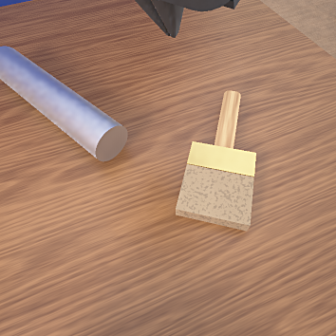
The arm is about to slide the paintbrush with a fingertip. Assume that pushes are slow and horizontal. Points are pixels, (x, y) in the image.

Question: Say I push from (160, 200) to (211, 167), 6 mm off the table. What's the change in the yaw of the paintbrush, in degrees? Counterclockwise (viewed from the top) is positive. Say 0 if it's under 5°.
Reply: 13
